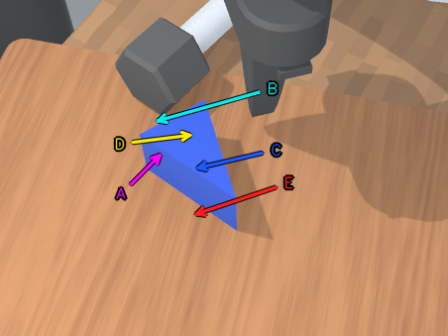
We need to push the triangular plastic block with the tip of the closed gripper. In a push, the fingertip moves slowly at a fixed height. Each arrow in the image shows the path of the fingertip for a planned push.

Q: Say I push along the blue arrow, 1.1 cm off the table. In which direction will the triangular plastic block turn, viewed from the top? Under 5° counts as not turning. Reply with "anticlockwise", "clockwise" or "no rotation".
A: no rotation
